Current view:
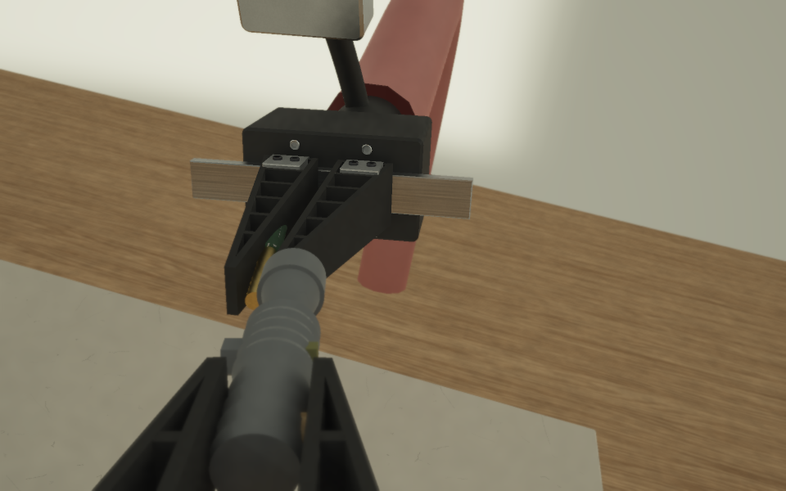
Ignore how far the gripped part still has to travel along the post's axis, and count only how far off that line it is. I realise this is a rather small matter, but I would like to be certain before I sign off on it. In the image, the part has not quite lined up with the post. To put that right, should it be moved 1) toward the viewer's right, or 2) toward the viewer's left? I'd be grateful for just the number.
2

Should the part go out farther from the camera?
Yes
